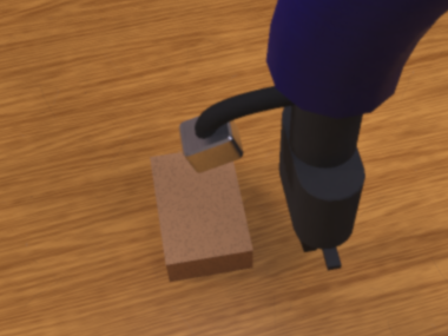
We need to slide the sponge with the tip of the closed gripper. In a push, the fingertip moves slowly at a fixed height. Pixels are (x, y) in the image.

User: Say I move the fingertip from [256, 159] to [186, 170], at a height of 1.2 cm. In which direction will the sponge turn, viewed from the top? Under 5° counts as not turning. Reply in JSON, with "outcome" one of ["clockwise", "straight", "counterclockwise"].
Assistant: {"outcome": "counterclockwise"}
